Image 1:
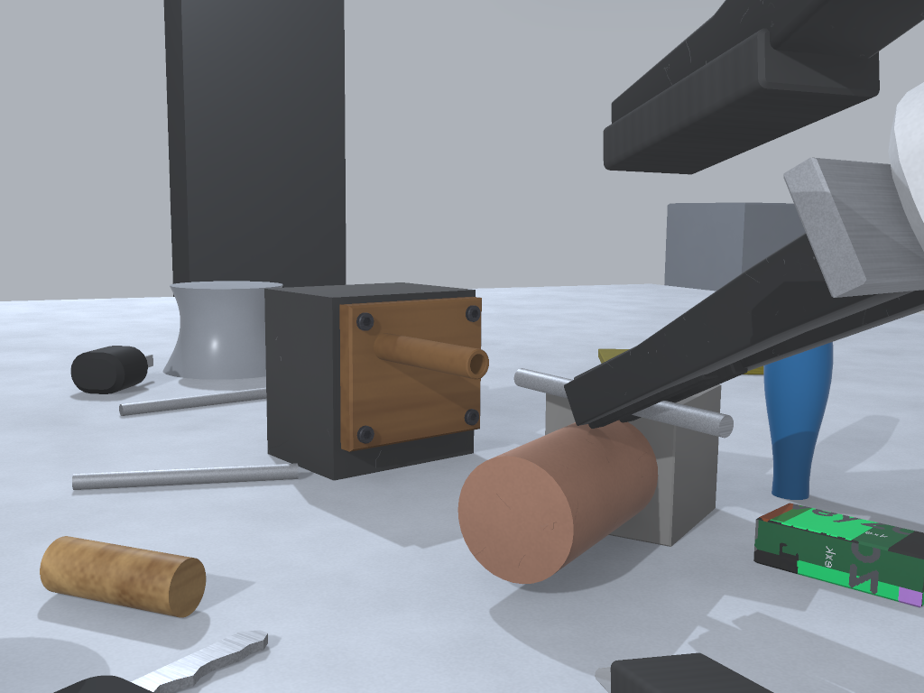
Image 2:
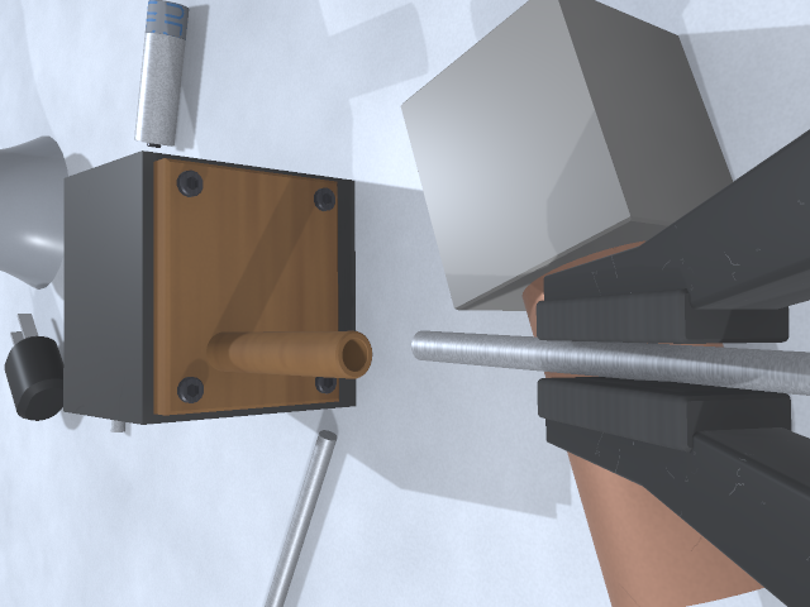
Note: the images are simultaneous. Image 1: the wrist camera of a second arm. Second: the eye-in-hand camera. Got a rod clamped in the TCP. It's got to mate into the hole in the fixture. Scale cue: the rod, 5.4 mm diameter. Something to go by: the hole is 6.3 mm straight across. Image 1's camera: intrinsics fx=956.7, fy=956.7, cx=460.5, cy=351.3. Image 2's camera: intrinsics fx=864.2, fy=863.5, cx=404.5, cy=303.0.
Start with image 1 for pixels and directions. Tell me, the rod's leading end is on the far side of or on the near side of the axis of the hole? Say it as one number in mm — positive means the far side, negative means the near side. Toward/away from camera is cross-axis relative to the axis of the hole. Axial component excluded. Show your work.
Image 1: tip at (521, 377), hole at (478, 364)
Image 2: tip at (422, 345), hole at (355, 354)
Let g be the gap along the axis, d the offset away from image 1's camera, and s the offset downward in image 1
s ≈ 1.4 mm
In image 1 it looks 12.9 mm out along the axis: 0.66 g + 0.75 d = 12.9
In image 2 it looks -2.0 mm across the axis (down is positive): -0.98 d + 0.19 s = -2.0
Solving: g = 16.9 mm, d = 2.3 mm
Answer: +2.3
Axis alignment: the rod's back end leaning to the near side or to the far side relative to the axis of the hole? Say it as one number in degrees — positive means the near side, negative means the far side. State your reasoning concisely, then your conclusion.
Tip at (521, 377)
50 mm back along its center line: (651, 408)
If it were straight, that would be at (657, 404)
The difference has a component of 4.9 px to the near side
At about 2.49 px/mm, that's 4.9 / 2.49 = 2.0 mm
Its back end leans asin(2.0 / 50) = 2° that way, so its tip points to the far side
Answer: +2
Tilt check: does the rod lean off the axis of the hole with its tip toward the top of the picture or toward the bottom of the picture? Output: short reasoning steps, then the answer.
Tip at (521, 377)
50 mm back along its center line: (651, 408)
If it were straight, that would be at (657, 404)
The difference has a component of 5.3 px toward the bottom of the picture
At about 3.98 px/mm, that's 5.3 / 3.98 = 1.3 mm
Its back end leans asin(1.3 / 50) = 1° that way, so its tip points toward the top of the picture
Answer: up
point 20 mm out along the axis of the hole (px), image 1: (523, 373)
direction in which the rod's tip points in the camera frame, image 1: [-0.60, -0.14, 0.79]
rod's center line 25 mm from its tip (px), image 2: (530, 353)
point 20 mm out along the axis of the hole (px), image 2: (426, 356)
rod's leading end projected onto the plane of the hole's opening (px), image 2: (362, 344)
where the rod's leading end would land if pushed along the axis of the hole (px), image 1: (483, 369)
